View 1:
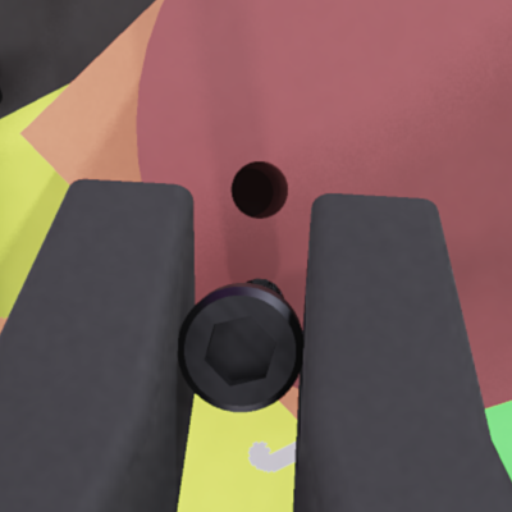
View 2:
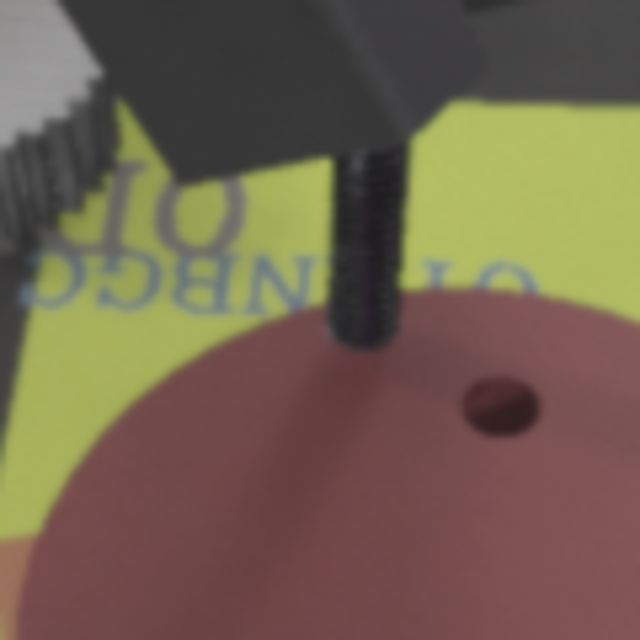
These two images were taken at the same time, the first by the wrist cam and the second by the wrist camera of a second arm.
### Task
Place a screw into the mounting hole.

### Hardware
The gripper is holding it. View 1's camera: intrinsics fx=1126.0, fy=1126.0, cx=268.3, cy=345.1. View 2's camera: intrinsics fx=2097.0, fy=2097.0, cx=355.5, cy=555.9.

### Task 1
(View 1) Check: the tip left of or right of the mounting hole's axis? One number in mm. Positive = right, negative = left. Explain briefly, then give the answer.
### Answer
Tip at x=258, y=305, mounting hole at x=259, y=190
Gap along the axis ≈ 1.9 mm
Pushed straight in, it lands at x=257, y=304
Its miss has a component of 2.1 px left
Scale that way ≈ 9.17 px/mm
Offset = 2.1 / 9.17 = 0.2 mm
Answer: -0.2
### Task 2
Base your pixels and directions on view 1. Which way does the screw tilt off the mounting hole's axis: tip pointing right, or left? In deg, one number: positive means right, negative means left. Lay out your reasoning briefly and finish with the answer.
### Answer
Tip at x=258, y=305
30 mm back along its center line: x=246, y=335
If it were straight, that would be at x=278, y=338
The difference has a component of 32.1 px left
At about 12.25 px/mm, that's 32.1 / 12.25 = 2.6 mm
Its rear end leans asin(2.6 / 30) = 5° that way, so its tip points right
Answer: +5
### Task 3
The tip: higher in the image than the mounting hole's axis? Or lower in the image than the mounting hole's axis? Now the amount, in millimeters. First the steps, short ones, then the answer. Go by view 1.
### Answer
Tip at x=258, y=305, mounting hole at x=259, y=190
Gap along the axis ≈ 1.9 mm
Pushed straight in, it lands at x=257, y=304
Its miss has a component of 114.1 px down in the image
Scale that way ≈ 9.21 px/mm
Offset = 114.1 / 9.21 = 12.4 mm
Answer: Lower, 12.4 mm
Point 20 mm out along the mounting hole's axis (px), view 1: x=271, y=187
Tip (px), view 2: x=362, y=327
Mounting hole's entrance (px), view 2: x=501, y=406
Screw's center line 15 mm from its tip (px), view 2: x=370, y=177
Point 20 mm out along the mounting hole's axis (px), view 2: x=512, y=220
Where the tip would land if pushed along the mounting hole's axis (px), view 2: x=362, y=343
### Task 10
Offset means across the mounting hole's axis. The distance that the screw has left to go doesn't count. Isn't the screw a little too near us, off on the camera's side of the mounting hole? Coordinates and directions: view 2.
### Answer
No
